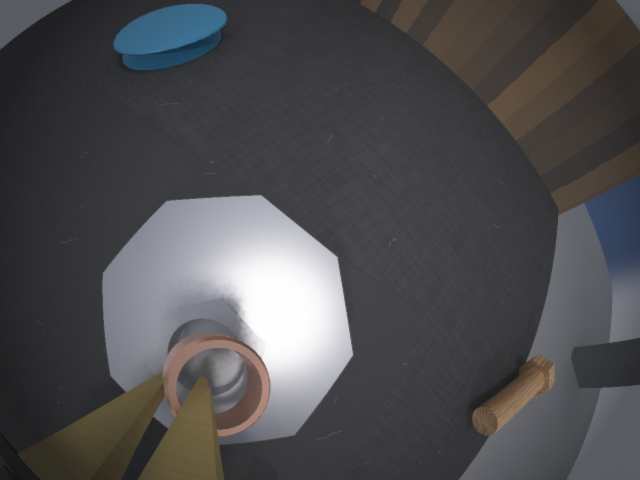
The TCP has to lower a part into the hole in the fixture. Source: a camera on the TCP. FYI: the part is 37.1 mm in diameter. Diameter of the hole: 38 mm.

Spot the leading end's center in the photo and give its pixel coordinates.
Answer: (211, 379)

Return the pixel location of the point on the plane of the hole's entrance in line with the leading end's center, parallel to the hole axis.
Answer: (218, 366)

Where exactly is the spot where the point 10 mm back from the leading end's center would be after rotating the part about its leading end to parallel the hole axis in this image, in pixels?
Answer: (207, 385)

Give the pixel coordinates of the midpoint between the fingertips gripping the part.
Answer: (187, 377)

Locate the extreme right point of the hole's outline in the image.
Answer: (244, 360)

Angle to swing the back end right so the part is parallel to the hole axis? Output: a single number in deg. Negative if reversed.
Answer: -21

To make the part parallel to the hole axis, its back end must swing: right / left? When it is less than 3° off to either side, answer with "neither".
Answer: left

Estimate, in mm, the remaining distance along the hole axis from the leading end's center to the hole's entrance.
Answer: Can't tell exactly when looking along the axis: about 20 to 34 mm. A look from the side would help.

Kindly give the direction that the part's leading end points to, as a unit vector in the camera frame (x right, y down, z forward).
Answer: [-0.60, 0.23, 0.77]

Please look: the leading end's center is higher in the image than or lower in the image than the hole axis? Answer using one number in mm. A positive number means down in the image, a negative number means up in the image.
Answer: 3.6

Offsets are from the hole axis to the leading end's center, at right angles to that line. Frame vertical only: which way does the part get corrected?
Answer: Toward the top
